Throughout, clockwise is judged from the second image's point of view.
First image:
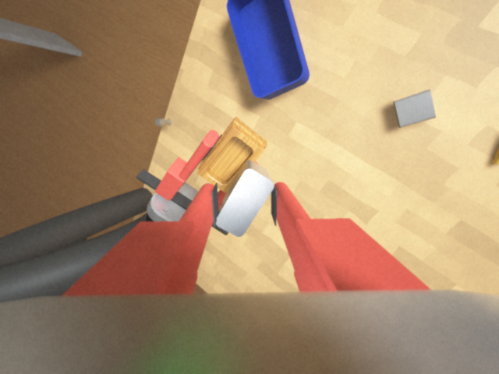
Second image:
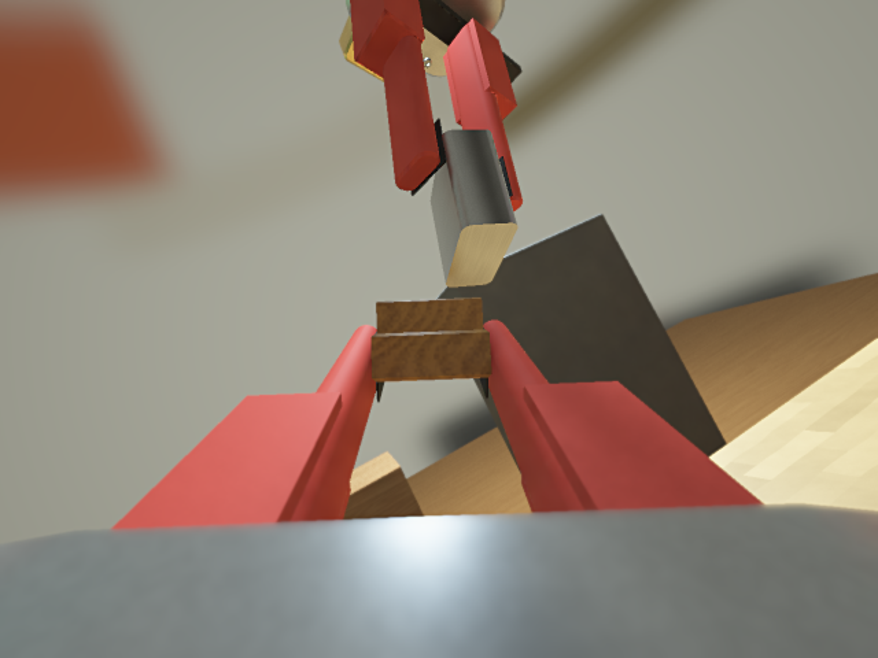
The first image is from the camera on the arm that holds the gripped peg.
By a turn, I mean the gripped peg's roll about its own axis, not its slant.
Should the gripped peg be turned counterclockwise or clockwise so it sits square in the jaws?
Clockwise
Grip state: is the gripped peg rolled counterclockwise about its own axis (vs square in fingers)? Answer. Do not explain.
Yes
